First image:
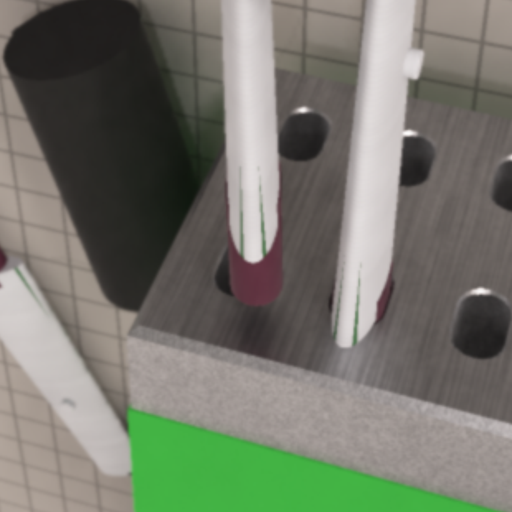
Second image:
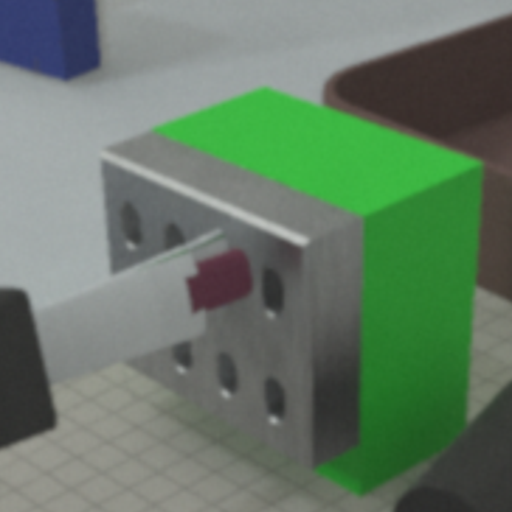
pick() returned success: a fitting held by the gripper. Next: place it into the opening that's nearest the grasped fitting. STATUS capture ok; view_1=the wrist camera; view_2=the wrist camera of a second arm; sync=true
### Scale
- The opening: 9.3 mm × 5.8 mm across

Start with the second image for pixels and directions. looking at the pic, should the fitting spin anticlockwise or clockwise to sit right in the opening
clockwise
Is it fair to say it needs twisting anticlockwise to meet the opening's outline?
No
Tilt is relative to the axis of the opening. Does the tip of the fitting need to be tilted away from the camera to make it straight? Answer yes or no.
no
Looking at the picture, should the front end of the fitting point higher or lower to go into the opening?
higher
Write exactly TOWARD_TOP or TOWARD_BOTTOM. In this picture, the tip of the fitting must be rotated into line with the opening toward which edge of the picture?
TOWARD_TOP
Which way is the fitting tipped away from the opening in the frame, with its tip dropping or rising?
dropping
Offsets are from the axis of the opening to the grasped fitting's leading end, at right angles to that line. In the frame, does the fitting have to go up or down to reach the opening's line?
It has to go down in the frame.
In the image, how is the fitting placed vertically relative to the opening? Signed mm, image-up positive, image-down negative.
+5.5 mm
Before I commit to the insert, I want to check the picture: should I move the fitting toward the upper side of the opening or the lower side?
Move it toward the lower side in the picture.
